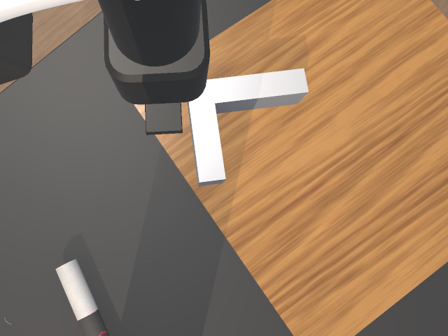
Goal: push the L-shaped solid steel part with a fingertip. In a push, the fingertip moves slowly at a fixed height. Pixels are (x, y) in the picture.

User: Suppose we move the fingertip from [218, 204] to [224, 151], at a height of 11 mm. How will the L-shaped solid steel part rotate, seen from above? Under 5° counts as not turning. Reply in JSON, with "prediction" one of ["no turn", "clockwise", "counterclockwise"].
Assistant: {"prediction": "no turn"}
